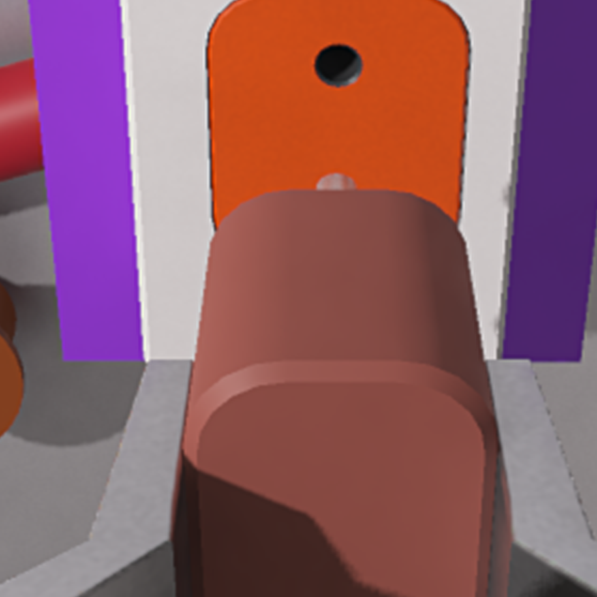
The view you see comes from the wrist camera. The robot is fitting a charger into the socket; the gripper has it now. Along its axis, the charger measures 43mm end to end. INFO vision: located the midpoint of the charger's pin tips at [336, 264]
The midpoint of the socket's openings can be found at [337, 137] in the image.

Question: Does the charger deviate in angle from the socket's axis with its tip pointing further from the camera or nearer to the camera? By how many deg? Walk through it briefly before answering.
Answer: Tip at [336, 264]
30 mm back along its center line: [338, 461]
If it were straight, that would be at [338, 461]
The difference has a component of 0.0 px further from the camera
At about 8.65 px/mm, that's 0.0 / 8.65 = 0.0 mm
Its tail end leans asin(0.0 / 30) = 0° that way
Answer: 0°
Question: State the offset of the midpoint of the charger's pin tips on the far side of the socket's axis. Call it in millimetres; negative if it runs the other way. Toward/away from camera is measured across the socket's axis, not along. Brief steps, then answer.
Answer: Tip at [336, 264], socket at [337, 137]
Gap along the axis ≈ 17.8 mm
Pushed straight in, it lands at [335, 177]
Its miss has a component of 39.7 px further from the camera
Scale that way ≈ 7.28 px/mm
Offset = 39.7 / 7.28 = 5.5 mm
Answer: 5.5
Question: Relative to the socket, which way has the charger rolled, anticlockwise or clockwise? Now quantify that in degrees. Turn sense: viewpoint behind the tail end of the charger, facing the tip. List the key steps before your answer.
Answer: Across its tip, its midline runs from [316, 264] to [355, 264]
Matched to the socket, that would run from [316, 263] to [355, 264]
So it's rolled about 0°
Answer: 0°
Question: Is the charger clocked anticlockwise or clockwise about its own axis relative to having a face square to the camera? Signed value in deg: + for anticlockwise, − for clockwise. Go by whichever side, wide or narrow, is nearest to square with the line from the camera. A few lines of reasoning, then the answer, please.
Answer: Across its tip, its midline runs from [316, 264] to [355, 264]
Square to the camera, that would run from [316, 264] to [355, 263]
So it's rolled about 1° clockwise
Answer: -1
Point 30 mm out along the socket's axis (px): [339, 289]
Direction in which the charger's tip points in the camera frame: [0.00, -0.45, 0.89]
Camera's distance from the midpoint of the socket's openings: 16.2 cm
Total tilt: 0°
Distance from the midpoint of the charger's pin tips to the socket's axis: 5.5 mm
